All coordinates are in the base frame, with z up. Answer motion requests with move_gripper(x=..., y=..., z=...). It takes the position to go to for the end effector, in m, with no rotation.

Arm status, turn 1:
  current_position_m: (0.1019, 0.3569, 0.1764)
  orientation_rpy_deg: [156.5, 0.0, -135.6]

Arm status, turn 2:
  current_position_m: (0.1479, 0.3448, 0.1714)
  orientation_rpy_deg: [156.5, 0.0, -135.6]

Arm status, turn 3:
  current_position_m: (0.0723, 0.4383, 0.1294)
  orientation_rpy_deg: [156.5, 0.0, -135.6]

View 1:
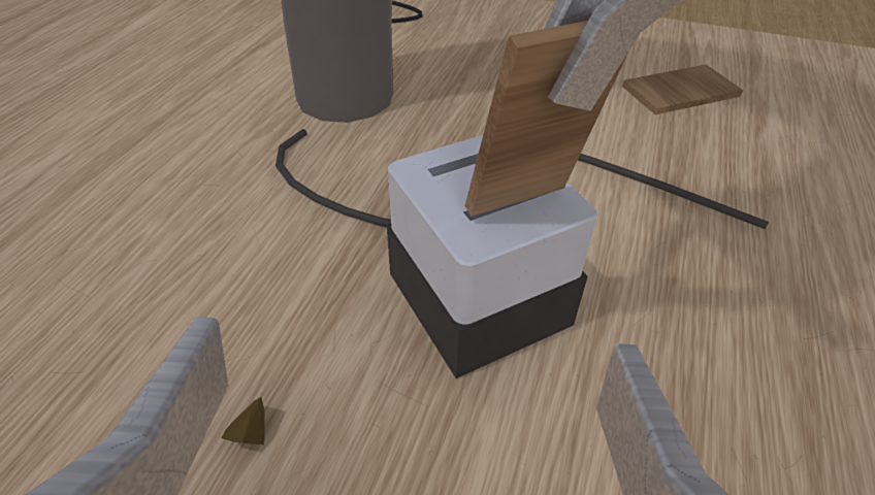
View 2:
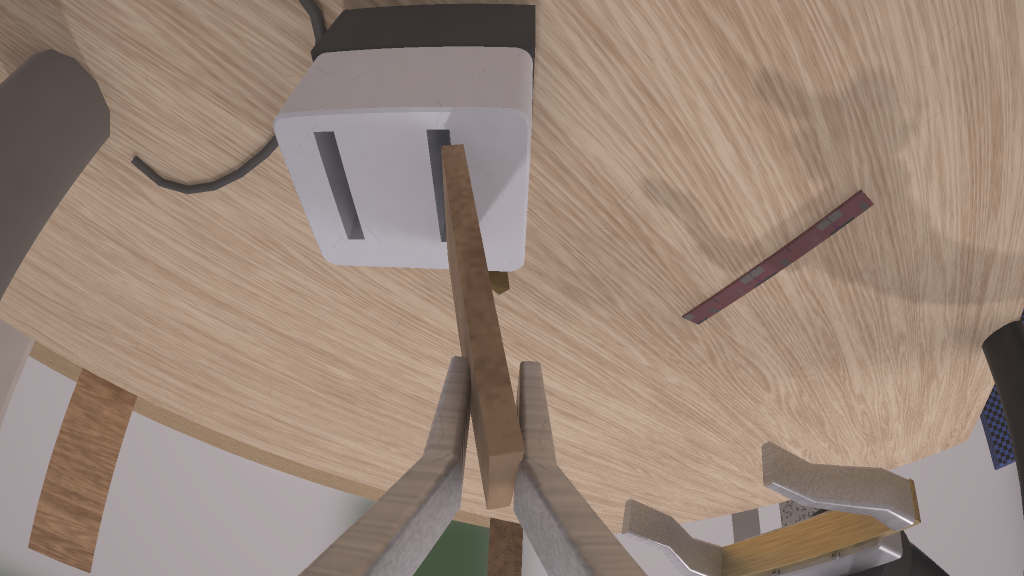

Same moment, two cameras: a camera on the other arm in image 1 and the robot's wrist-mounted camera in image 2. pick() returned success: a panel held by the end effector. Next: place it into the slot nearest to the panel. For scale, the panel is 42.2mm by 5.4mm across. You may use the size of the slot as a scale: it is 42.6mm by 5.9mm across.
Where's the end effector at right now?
(0.0723, 0.4383, 0.1294)

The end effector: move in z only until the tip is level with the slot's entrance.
move_gripper(x=0.0723, y=0.4383, z=0.1248)

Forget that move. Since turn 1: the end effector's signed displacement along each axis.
(-0.0296, 0.0814, -0.0470)
